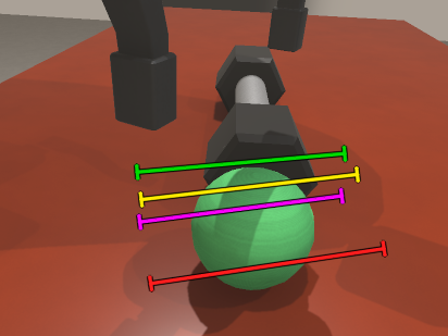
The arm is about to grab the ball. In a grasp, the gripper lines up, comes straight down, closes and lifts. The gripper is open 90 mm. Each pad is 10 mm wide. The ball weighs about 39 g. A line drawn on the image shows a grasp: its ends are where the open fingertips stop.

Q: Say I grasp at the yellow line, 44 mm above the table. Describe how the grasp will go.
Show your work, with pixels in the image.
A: Open fingertips: [141, 199] and [357, 174]
Way in: clear.
The fingers overlap it by 6 mm from their tips.
They meet a corner or a slope.
That's too steep for friction to hold.
Answer: It slips out of the fingers as they lift.
